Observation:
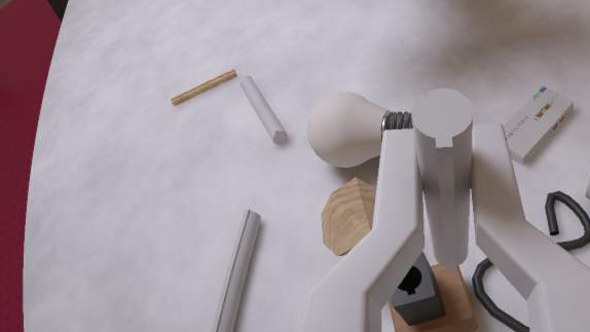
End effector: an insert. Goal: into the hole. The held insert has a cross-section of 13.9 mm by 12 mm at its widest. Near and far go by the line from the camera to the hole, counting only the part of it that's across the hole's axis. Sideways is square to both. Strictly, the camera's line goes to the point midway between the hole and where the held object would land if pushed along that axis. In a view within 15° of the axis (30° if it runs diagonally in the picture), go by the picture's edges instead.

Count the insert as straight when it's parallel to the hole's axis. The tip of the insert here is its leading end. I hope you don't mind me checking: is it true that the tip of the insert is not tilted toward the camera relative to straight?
Yes

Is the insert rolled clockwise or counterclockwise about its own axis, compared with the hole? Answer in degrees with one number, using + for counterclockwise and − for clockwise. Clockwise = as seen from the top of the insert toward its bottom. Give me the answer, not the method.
-13

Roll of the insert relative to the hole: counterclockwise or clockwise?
clockwise

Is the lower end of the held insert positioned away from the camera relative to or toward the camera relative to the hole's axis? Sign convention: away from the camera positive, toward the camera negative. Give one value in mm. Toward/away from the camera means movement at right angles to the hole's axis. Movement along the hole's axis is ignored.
-16

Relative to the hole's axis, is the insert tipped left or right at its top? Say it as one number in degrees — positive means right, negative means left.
4

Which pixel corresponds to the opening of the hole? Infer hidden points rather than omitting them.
[407, 278]

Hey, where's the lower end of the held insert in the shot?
[450, 251]

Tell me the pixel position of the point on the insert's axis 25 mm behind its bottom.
[449, 225]

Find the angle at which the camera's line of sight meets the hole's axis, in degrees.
26°

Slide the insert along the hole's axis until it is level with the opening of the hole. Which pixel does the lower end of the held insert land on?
[464, 289]

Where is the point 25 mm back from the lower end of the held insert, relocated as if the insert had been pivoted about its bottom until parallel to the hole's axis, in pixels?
[438, 217]
